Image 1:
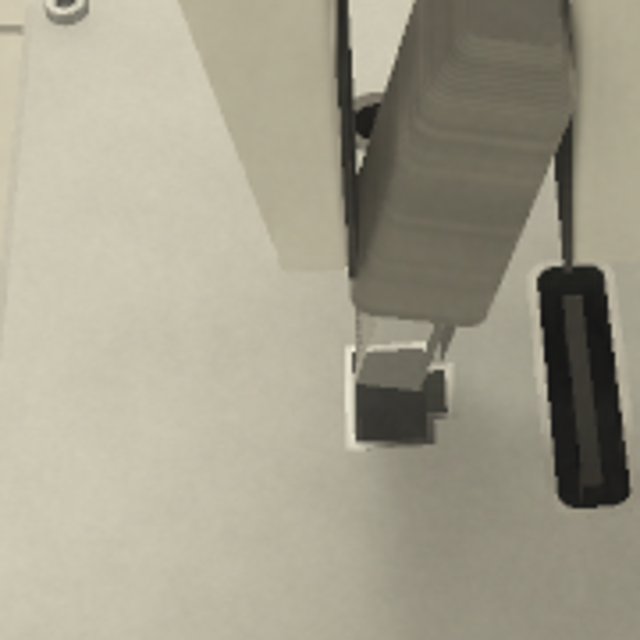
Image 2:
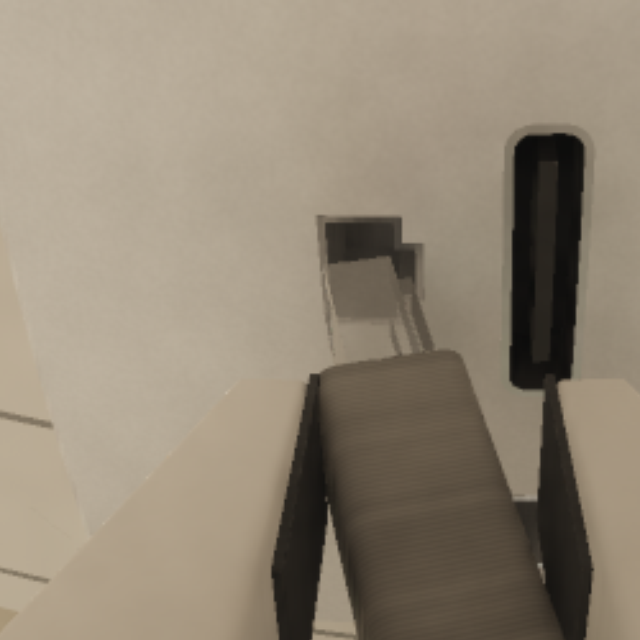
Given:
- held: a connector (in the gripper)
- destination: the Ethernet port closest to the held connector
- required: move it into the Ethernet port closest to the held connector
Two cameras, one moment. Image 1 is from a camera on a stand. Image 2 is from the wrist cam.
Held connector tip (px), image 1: (387,339)
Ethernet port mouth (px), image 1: (389,395)
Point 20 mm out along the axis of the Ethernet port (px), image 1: (374,259)
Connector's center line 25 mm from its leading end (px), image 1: (439,197)
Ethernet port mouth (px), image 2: (361,271)
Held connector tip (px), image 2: (358,301)
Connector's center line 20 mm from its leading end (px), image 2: (399,453)
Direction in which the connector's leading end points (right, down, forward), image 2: [-0.23, -0.54, 0.81]
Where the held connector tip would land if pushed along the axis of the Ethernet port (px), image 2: (364,263)
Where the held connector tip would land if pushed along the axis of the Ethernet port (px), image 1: (392,386)
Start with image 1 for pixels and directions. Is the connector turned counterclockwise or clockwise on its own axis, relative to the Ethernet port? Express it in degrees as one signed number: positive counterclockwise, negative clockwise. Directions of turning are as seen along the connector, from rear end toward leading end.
-1
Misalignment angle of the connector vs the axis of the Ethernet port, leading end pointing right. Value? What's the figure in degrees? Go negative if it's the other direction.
-15
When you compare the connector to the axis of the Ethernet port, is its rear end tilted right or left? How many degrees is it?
15° right
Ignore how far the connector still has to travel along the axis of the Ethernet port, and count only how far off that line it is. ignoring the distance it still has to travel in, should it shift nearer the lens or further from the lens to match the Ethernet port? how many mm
nearer the lens, 1.1 mm
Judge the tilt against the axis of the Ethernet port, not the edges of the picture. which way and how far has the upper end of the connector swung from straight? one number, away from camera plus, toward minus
-11°
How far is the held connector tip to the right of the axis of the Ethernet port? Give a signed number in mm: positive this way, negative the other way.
0.4
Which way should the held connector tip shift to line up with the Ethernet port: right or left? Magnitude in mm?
0.4 mm left
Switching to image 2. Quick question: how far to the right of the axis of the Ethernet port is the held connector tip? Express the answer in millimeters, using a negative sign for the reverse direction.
0.1
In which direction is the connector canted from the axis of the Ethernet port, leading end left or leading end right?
Left
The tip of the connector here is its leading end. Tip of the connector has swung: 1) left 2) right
1
